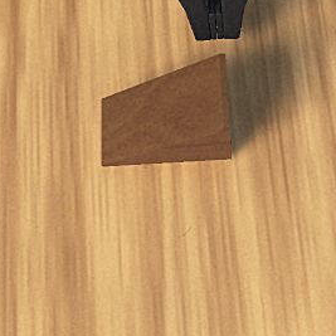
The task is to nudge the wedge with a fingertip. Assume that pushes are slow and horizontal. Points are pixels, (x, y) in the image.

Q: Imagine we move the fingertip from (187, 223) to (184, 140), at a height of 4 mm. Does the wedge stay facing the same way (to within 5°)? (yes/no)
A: yes

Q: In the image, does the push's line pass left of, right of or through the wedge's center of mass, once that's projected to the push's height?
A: Through it

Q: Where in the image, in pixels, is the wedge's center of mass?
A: (180, 118)

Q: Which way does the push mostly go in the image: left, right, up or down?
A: up
